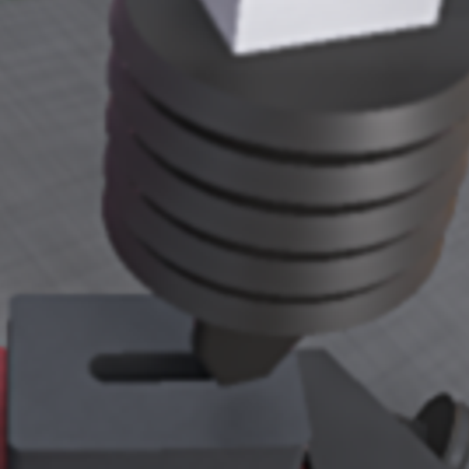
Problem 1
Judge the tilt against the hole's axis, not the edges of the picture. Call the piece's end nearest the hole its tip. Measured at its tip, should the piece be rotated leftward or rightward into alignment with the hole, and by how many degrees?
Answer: Leftward, 2°

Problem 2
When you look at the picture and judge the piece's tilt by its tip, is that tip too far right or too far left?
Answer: The tip is too far right.

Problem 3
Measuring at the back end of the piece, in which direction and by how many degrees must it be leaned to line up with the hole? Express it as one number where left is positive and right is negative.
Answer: -2°

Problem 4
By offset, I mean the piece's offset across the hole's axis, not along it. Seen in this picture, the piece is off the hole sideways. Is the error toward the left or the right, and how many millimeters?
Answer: Toward the right, 5.3 mm

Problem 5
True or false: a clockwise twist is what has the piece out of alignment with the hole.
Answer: False
